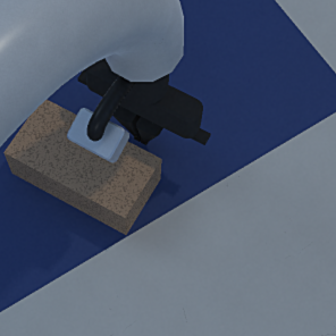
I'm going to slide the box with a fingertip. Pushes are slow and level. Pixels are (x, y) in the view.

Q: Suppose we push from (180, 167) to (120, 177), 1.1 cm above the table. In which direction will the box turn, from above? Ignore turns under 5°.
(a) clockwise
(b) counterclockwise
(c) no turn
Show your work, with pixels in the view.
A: In the view, it goes mostly left.
The center of mass is at (84, 166). Projected to the push's height, it's at (85, 171).
The push's line passes below the center of mass.
Pushing left, below the center of mass, turns it clockwise.
Answer: a
